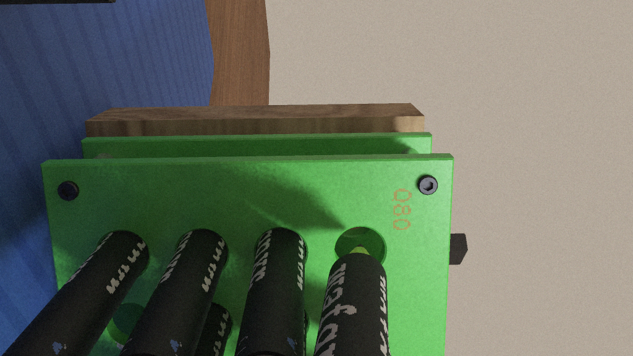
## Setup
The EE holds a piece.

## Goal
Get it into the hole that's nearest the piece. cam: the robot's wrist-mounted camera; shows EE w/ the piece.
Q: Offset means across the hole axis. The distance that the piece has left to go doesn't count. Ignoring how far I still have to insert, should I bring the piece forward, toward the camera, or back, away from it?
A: I should bring it back.
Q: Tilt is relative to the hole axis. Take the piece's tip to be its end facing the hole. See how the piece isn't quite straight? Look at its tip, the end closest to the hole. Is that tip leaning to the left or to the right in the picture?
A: Right
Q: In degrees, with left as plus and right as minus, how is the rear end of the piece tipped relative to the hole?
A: +6°
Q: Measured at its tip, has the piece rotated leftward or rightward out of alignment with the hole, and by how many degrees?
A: Rightward, 6°
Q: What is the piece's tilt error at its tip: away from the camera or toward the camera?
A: The tip is off by 2° away from the camera.
